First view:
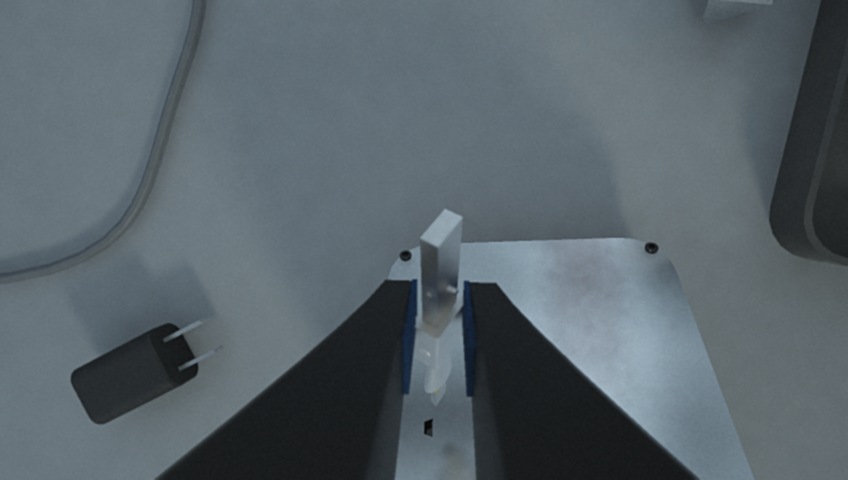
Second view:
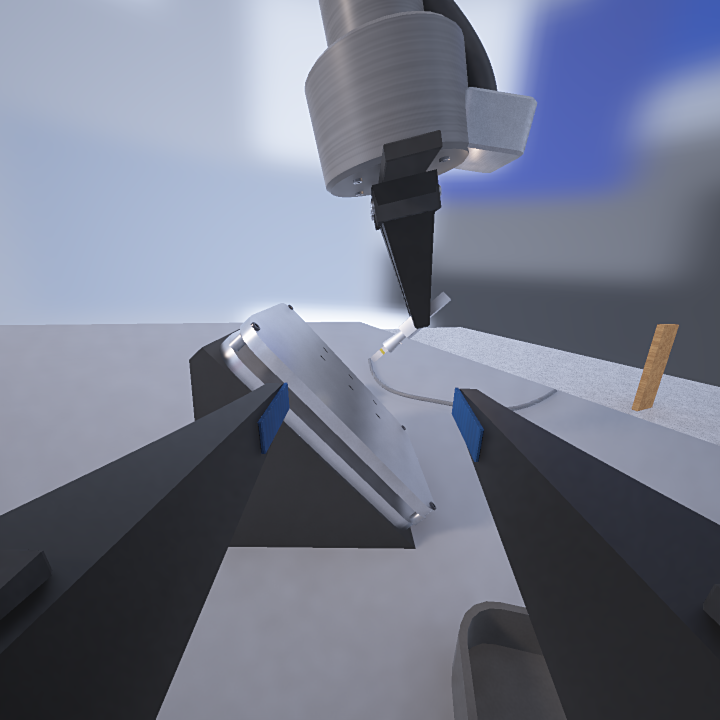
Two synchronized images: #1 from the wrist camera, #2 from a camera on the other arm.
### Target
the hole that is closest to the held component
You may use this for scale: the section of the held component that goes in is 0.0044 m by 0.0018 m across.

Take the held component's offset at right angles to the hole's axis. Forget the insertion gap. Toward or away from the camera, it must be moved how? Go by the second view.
Away from the camera
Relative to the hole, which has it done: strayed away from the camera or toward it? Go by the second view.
toward
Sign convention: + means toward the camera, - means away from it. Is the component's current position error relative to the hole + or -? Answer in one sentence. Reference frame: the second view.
The error is +.
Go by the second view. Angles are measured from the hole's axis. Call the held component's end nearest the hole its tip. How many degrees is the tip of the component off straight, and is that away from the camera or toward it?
5.6°, away from the camera
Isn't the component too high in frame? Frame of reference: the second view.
No
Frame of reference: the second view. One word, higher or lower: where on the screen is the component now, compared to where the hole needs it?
lower
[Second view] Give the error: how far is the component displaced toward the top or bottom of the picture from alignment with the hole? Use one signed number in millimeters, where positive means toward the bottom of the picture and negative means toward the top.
+1.0 mm
